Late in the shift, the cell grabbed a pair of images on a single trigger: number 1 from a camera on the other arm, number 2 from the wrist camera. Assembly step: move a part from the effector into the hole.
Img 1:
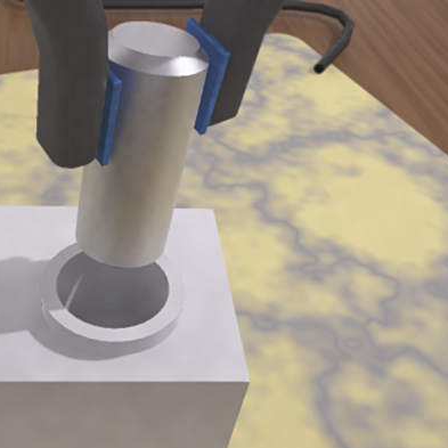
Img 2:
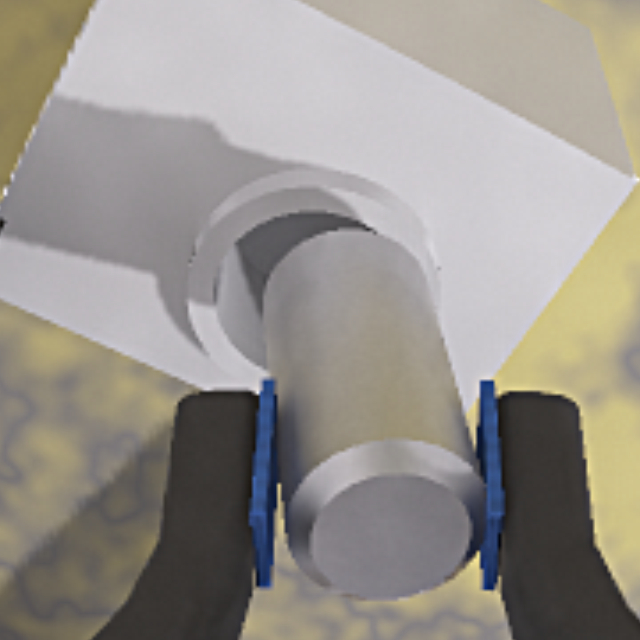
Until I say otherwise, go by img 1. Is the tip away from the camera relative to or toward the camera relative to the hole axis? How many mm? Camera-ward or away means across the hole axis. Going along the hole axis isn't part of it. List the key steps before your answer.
Img 1: tip at (119, 246), hole at (112, 284)
Img 2: tip at (344, 294), hole at (313, 299)
Let g be the gap along the axis, d the offset away from img 1's camera, and s the offset to the right in img 1
s ≈ 0.7 mm
In img 1 it looks 7.6 mm out along the axis: 0.69 g + 0.73 d = 7.6
In img 2 it looks -0.8 mm out along the axis: 0.53 g - 0.74 d + 0.42 s = -0.8
Solving: g = 5.4 mm, d = 5.3 mm
Answer: away, 5.3 mm
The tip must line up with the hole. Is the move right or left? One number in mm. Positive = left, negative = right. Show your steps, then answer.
Tip at (119, 246), hole at (112, 284)
Gap along the axis ≈ 5.4 mm
Pushed straight in, it lands at (117, 265)
Its miss has a component of 3.4 px right
Scale that way ≈ 5.06 px/mm
Offset = 3.4 / 5.06 = 0.7 mm
Answer: 0.7
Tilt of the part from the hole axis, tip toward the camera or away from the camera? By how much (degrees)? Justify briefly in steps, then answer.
If it were straight, the part would be seen about 47° from end-on
It's seen about 52° from end-on
Its rear end leans 52 - 47 = 5° away from the camera, so its tip points toward the camera
Answer: toward, 5 degrees
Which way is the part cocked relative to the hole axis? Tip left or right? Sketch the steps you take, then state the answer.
Tip at (119, 246)
30 mm back along its center line: (144, 104)
If it were straight, that would be at (128, 110)
The difference has a component of 15.1 px right
At about 6.14 px/mm, that's 15.1 / 6.14 = 2.5 mm
Its rear end leans asin(2.5 / 30) = 5° that way, so its tip points left
Answer: left
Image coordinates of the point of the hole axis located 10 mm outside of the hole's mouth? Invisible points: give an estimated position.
(115, 247)
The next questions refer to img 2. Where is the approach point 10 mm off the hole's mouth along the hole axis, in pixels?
(310, 349)
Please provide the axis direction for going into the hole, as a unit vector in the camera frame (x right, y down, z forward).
[0.00, -0.63, 0.78]
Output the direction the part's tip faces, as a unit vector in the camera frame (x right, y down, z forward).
[-0.12, -0.61, 0.79]
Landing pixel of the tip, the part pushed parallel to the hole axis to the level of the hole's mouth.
(345, 268)
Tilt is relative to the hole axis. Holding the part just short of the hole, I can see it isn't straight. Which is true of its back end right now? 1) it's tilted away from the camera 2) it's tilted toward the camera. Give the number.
2
